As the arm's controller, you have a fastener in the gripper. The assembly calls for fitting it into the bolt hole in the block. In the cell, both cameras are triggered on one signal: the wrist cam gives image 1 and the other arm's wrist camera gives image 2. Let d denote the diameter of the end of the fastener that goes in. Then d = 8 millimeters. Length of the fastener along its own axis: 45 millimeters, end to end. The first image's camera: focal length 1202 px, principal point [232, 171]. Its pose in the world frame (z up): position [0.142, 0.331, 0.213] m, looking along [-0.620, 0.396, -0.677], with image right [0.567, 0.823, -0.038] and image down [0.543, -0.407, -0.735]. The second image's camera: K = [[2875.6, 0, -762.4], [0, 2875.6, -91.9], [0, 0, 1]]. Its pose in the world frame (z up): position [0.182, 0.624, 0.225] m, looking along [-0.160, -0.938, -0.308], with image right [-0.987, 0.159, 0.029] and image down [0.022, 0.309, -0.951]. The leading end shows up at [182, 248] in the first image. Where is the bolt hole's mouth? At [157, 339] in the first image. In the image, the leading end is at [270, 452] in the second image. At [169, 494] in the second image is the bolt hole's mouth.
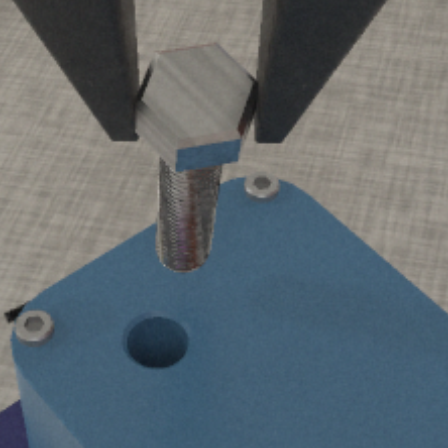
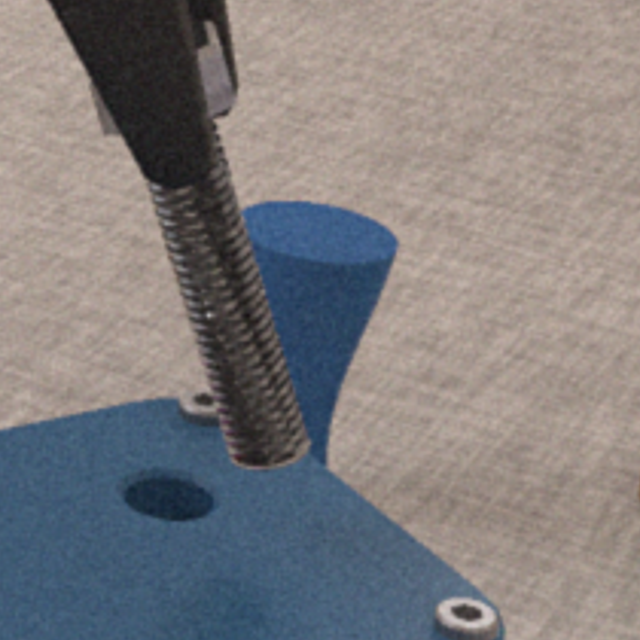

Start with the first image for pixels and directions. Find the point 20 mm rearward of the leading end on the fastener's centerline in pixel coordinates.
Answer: [188, 188]

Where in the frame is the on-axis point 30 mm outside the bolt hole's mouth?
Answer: [153, 200]

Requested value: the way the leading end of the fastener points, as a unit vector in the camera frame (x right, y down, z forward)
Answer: [-0.07, 0.44, 0.89]

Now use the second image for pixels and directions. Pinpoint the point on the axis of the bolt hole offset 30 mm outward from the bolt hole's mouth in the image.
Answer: [180, 230]

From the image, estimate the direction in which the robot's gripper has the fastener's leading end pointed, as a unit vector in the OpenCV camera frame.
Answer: [0.34, 0.91, 0.24]

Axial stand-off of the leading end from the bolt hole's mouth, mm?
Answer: 9 mm

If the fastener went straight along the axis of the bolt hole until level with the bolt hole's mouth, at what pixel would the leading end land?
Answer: [266, 527]

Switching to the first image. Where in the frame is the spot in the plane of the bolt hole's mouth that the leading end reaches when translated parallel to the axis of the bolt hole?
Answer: [182, 285]

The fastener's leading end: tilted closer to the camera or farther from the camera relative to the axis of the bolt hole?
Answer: farther

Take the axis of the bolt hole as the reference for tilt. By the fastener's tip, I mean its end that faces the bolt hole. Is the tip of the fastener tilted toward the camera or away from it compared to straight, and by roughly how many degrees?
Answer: Away from the camera, 17°

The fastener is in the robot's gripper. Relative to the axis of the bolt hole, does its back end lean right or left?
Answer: right

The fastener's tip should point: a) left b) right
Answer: b

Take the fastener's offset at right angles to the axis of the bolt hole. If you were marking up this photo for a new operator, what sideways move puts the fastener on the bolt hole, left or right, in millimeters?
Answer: Left, 4 mm

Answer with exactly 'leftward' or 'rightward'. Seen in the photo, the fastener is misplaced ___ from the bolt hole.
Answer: rightward

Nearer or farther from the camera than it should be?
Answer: farther

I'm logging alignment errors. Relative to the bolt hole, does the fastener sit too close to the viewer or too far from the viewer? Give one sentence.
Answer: It sits too far from the viewer.
